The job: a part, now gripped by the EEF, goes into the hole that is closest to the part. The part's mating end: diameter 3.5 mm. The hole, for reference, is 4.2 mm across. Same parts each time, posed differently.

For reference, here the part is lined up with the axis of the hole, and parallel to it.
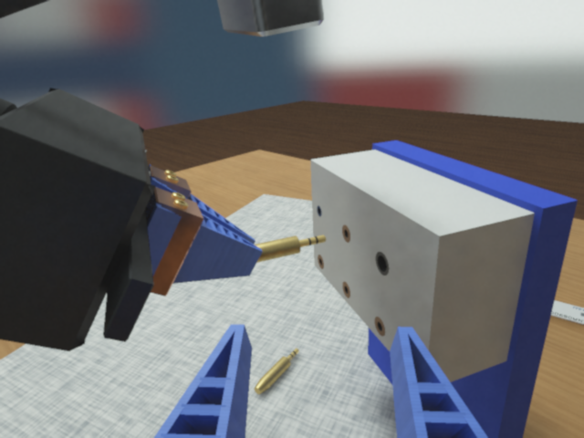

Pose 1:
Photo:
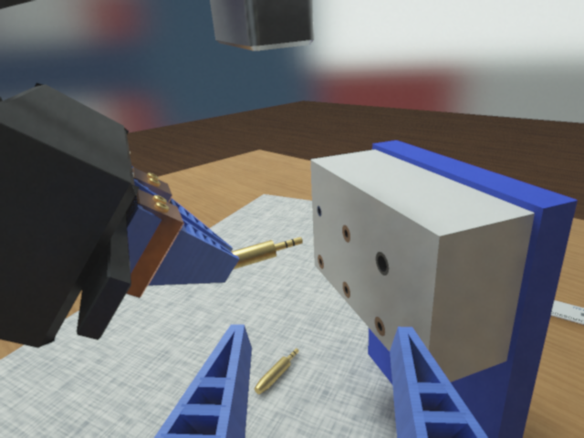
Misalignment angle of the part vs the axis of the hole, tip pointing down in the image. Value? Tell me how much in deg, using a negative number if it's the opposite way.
-4
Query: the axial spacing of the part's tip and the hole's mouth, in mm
21.7 mm
